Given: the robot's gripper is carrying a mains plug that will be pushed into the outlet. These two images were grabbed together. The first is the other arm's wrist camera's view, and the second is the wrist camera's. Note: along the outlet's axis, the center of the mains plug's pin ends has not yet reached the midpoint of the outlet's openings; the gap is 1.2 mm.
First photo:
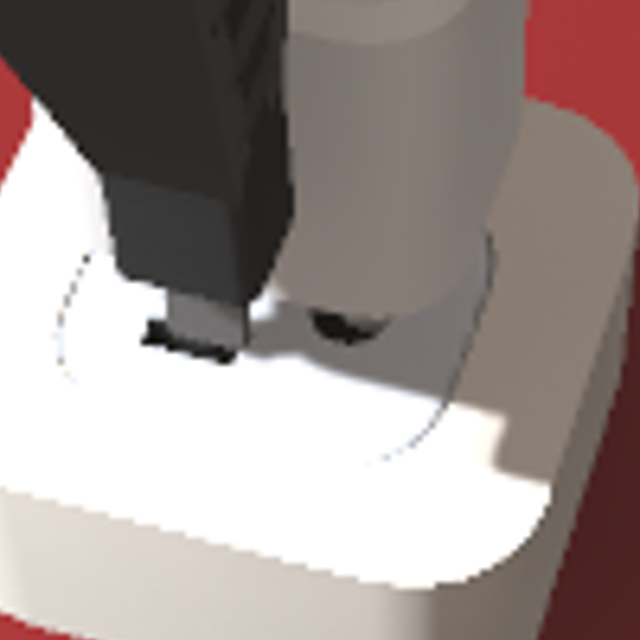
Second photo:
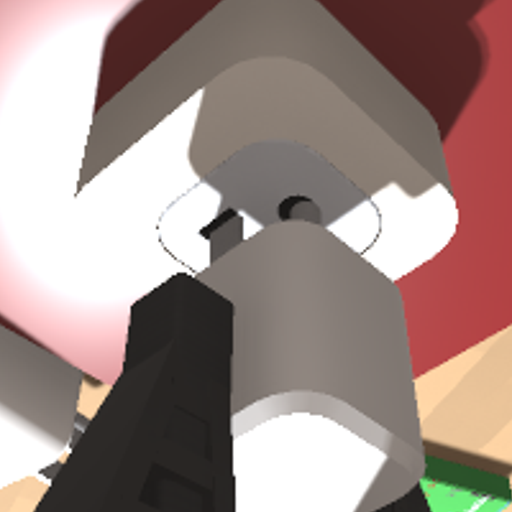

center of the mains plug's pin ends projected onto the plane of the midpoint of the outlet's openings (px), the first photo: (298, 301)
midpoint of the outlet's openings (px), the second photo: (270, 229)
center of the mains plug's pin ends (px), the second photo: (278, 229)
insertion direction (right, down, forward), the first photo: [-0.06, 0.53, 0.84]
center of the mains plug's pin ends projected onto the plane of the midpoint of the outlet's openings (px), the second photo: (278, 224)
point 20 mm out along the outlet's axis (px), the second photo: (271, 320)
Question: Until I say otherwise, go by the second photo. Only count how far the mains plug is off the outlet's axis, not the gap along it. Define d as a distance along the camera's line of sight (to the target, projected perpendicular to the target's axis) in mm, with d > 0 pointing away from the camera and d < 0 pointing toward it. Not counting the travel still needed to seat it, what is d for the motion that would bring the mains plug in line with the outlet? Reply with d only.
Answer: 1.0
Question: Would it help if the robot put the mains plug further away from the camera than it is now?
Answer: Yes
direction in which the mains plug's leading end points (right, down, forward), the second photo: [-0.05, -0.70, 0.71]
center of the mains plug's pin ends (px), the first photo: (298, 292)
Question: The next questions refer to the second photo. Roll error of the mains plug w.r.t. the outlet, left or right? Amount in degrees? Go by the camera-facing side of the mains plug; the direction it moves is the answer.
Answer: 0°
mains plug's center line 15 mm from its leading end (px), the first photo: (290, 170)
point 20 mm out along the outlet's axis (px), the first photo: (269, 131)
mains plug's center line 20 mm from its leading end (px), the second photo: (279, 322)
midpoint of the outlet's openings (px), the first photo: (279, 295)
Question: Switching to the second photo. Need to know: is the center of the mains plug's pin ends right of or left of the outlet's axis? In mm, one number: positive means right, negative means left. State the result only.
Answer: +1.3
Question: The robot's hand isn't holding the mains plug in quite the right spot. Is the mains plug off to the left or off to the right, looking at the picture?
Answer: It's off to the right.
